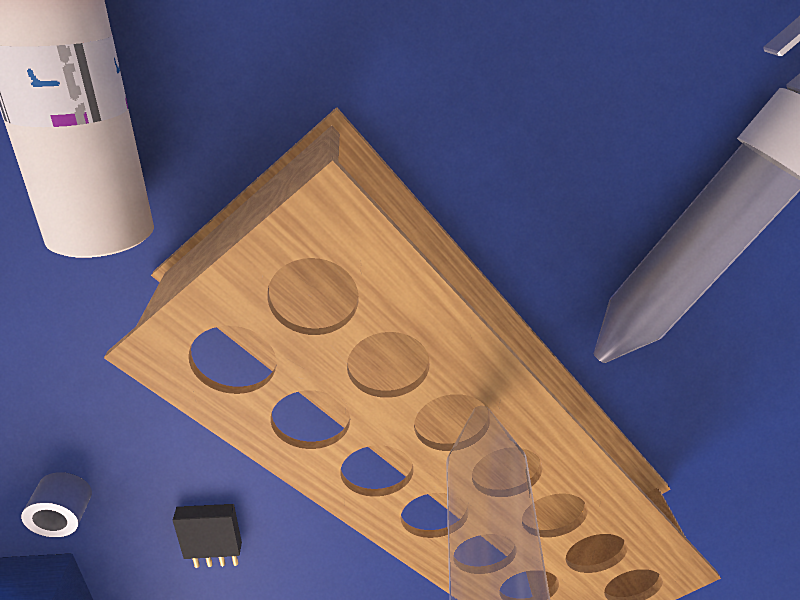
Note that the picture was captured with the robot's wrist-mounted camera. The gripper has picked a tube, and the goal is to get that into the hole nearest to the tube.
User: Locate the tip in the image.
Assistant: (481, 412)

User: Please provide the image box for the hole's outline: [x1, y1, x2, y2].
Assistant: [414, 394, 490, 450]

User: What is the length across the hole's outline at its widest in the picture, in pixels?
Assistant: 76

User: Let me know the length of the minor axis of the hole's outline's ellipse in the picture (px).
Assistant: 56

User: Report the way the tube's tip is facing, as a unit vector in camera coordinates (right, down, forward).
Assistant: [0.04, -0.56, 0.82]

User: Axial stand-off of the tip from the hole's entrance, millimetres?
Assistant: 1.5 mm

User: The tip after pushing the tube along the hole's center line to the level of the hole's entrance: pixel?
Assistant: (480, 408)

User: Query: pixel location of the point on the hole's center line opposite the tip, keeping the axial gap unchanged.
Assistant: (453, 427)

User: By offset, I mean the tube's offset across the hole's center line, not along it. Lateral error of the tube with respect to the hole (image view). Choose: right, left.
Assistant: Right

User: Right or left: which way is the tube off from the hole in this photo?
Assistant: It's off to the right.

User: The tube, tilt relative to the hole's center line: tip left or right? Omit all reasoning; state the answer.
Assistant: right

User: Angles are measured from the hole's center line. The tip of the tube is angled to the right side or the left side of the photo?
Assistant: It is angled to the right side.

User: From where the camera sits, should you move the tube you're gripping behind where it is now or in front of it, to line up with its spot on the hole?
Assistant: Behind

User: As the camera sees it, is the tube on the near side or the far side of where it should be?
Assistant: the near side
